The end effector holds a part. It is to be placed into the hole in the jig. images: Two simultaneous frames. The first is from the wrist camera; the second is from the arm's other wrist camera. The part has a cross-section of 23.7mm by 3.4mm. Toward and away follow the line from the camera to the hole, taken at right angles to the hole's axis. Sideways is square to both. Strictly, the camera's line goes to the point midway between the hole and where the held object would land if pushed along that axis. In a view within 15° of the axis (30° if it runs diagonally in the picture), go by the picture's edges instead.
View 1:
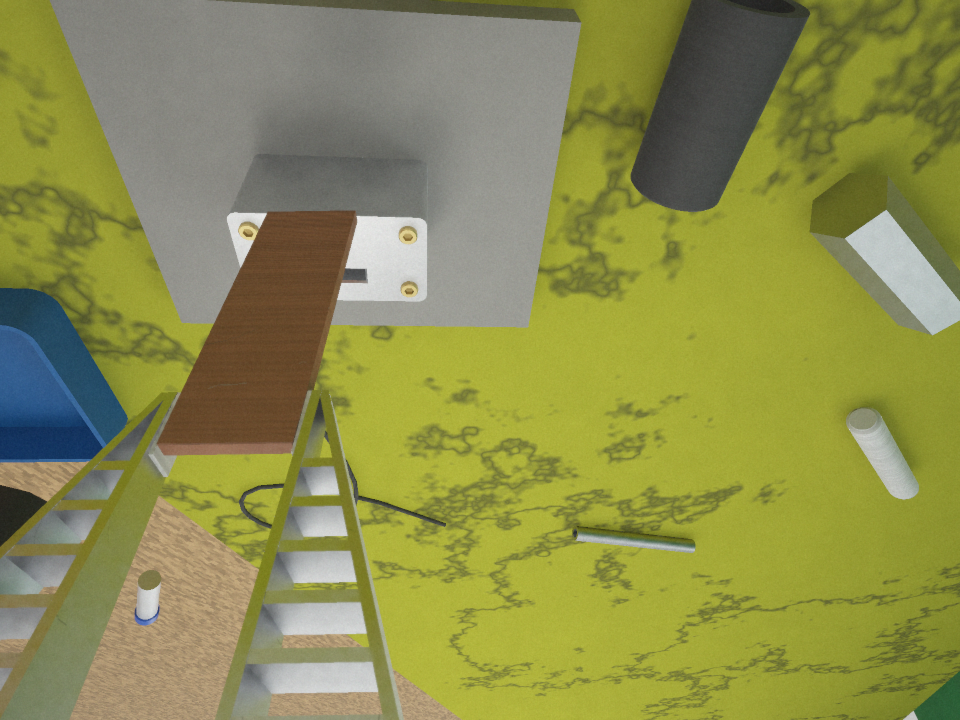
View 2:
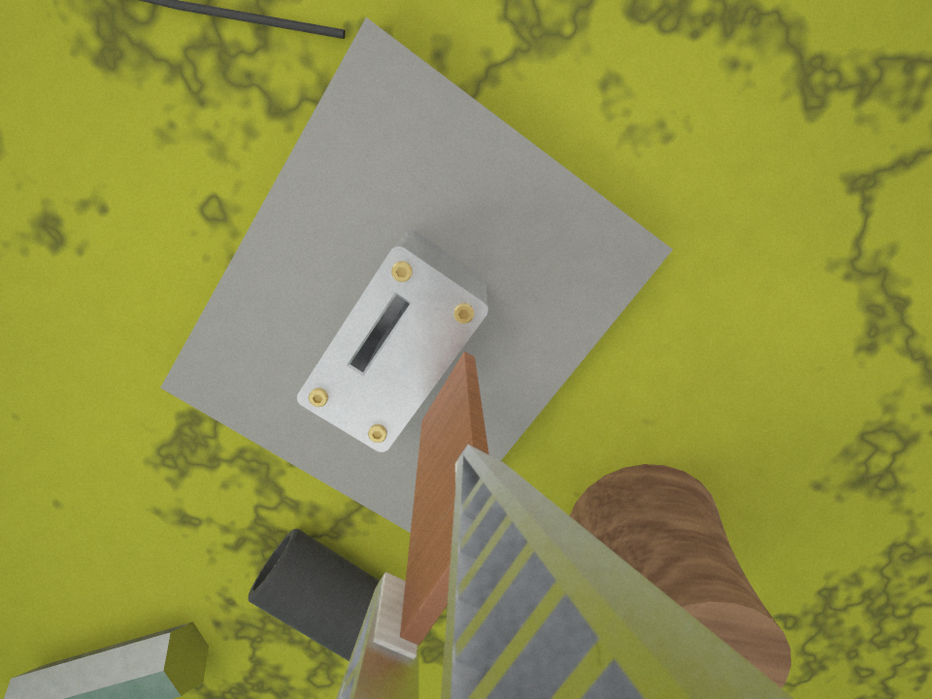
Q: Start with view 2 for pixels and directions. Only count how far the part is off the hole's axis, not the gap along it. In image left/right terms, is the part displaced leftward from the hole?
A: No

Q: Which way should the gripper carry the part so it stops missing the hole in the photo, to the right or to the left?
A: It should carry it to the left.

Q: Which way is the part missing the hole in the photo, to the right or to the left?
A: It's missing it to the right.

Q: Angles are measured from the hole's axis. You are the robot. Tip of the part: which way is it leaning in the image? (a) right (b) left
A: b

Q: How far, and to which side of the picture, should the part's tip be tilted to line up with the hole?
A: 2.2° to the right

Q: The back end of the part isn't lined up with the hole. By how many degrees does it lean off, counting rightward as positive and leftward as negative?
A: +2.2°

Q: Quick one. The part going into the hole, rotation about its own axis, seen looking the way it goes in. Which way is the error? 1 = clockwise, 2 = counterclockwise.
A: 2

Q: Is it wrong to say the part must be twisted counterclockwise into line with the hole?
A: Yes

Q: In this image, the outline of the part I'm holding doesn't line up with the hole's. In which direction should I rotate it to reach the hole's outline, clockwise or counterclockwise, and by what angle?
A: Clockwise, 4.4°.

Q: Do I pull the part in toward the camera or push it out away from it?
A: Pull it in toward the camera, 8 mm.

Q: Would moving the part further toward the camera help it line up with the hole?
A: Yes

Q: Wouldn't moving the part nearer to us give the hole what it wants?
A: Yes

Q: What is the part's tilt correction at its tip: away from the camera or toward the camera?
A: The tip needs 2.1° toward the camera.

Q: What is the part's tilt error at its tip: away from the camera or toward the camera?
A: The tip is off by 2.1° away from the camera.

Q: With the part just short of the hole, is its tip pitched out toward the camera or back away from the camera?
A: Back away from the camera
